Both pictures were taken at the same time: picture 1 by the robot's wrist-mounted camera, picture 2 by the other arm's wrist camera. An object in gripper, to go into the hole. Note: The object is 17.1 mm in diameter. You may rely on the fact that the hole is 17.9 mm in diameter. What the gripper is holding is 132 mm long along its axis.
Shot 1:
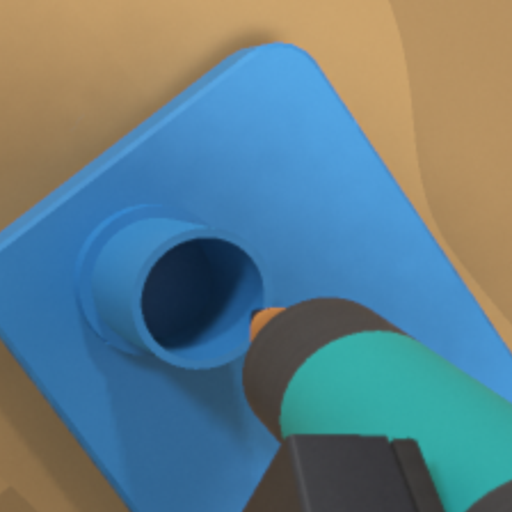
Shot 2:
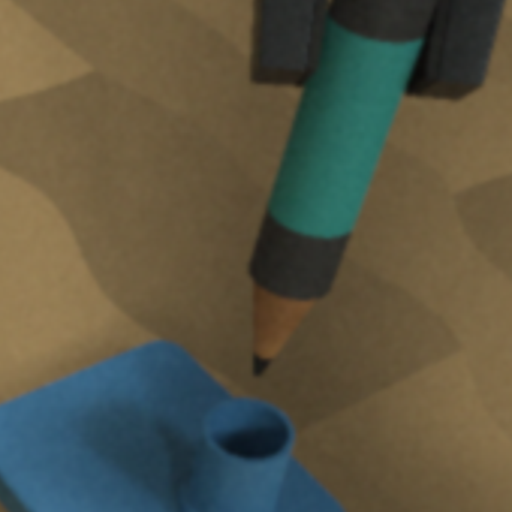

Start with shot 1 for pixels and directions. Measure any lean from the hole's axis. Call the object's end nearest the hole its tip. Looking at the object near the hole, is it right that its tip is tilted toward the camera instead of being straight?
No

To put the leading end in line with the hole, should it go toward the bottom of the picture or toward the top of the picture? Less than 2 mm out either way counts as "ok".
ok

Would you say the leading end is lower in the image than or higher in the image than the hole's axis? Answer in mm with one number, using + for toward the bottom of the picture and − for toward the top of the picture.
-0.5

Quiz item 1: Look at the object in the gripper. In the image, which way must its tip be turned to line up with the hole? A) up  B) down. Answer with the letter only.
B

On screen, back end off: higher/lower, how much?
Lower, 8.2°

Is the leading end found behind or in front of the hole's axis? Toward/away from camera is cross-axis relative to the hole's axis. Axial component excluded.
behind

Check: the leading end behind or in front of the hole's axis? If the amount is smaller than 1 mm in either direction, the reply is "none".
behind
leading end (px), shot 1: (256, 315)
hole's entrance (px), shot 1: (202, 299)
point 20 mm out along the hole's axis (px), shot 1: (257, 319)
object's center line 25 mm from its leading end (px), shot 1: (322, 372)
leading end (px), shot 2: (256, 374)
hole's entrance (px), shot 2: (248, 430)
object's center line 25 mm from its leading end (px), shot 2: (291, 272)
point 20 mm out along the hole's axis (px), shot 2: (266, 362)
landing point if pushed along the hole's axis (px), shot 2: (242, 429)
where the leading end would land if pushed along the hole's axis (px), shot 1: (211, 298)

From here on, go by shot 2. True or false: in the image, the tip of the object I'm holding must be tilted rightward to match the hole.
True

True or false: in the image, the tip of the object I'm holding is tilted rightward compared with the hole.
False
